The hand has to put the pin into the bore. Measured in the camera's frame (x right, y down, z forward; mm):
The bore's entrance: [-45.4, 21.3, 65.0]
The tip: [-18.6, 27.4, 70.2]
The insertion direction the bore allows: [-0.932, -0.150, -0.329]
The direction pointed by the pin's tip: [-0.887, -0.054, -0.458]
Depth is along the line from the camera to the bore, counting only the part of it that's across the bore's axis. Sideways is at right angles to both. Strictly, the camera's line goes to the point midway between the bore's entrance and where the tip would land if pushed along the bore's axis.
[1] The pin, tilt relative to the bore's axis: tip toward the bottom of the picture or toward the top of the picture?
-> down
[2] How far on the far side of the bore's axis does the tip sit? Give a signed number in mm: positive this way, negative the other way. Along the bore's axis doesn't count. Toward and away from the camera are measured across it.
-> -3.2
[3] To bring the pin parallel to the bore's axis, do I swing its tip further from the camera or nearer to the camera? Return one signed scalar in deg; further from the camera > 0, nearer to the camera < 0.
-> +5.7
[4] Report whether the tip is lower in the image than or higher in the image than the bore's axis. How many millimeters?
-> 3.2 mm lower
